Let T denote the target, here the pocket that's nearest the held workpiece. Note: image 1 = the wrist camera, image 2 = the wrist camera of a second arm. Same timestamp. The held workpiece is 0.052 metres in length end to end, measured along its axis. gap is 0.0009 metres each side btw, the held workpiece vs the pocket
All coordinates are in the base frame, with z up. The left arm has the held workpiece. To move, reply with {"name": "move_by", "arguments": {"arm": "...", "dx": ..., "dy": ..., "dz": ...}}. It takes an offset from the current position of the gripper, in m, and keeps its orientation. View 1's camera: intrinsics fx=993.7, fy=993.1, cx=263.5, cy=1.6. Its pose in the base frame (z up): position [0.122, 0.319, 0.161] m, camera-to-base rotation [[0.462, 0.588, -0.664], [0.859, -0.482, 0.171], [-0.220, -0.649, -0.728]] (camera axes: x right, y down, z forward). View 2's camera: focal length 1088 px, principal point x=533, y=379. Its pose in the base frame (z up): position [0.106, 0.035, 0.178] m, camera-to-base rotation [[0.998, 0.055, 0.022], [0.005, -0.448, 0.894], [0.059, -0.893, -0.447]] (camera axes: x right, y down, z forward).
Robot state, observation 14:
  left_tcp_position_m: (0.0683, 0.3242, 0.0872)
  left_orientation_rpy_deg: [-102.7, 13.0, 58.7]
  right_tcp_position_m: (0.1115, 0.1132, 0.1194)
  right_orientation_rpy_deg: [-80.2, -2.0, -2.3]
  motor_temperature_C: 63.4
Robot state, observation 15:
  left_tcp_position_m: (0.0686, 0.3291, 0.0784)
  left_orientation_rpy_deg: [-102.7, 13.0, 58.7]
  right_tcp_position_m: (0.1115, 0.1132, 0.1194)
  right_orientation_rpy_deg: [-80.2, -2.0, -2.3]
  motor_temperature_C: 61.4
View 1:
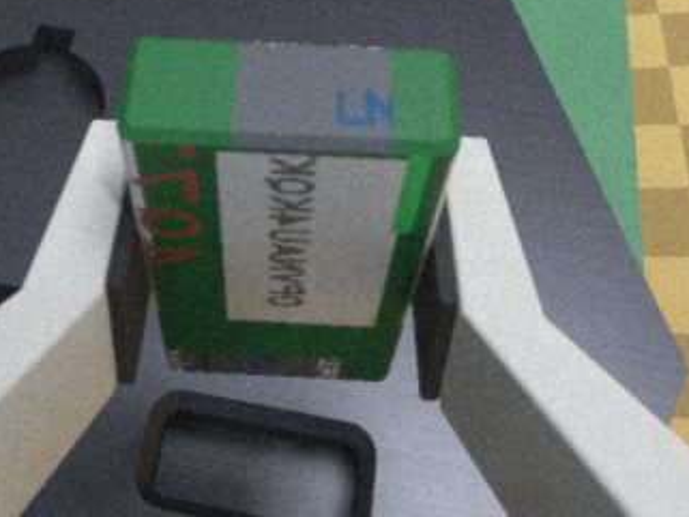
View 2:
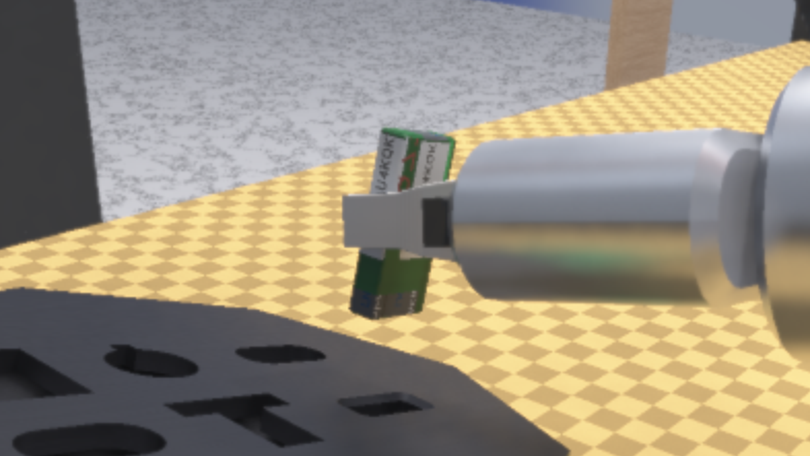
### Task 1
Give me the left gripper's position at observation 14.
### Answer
(0.0683, 0.3242, 0.0872)

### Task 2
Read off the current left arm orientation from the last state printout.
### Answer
[-102.7, 13.0, 58.7]
